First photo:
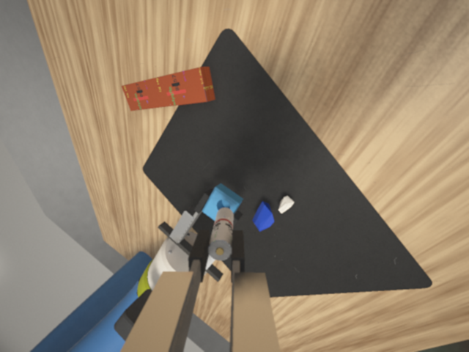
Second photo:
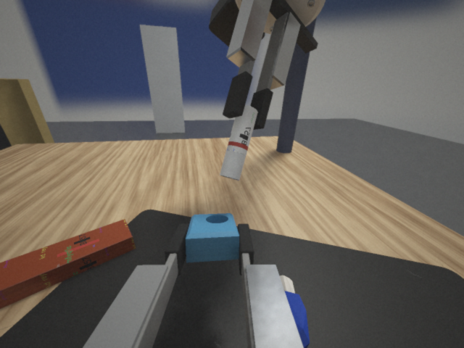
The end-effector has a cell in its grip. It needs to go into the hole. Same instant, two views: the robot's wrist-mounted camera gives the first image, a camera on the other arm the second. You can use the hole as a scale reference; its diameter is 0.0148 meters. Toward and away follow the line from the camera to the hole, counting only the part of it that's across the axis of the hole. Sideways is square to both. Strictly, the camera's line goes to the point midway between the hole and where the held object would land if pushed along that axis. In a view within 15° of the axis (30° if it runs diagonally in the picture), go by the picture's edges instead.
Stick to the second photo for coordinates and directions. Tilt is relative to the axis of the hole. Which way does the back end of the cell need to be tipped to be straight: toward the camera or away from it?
The back end needs to be tipped toward the camera.
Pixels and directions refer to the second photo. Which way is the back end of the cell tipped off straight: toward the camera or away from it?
The back end is tipped away from the camera.
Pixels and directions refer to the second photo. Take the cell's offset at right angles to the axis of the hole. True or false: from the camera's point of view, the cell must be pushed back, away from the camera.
False
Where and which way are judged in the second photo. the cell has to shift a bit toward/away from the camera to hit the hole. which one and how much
toward, 10.0 mm
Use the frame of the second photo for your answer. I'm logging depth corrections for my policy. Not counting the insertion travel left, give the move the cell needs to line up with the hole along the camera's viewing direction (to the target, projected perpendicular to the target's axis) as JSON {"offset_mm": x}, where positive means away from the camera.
{"offset_mm": -10.0}
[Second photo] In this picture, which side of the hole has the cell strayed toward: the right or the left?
It has strayed toward the right.
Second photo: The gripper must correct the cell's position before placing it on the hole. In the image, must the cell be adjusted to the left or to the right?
To the left
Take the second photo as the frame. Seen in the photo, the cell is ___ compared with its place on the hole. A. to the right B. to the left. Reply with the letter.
A
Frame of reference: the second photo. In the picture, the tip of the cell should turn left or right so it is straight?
right
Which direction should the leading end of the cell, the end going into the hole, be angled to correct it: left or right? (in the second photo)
right
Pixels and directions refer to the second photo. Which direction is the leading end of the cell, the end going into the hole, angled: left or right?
left
